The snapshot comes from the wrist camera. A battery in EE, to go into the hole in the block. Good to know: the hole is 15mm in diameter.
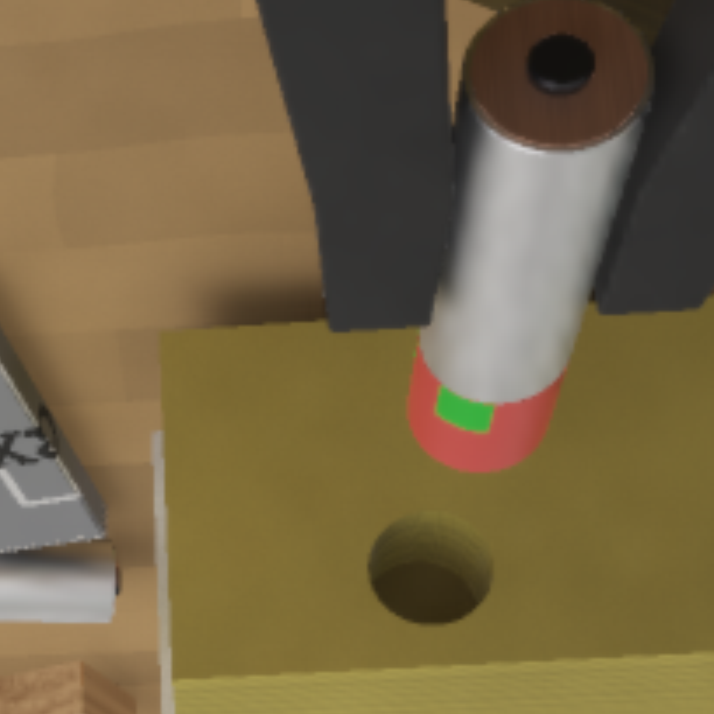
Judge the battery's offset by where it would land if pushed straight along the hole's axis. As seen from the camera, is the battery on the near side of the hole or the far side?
far
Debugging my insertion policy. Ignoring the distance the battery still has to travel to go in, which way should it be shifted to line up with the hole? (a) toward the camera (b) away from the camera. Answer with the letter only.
a
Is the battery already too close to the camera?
No
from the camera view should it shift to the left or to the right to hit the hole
to the left
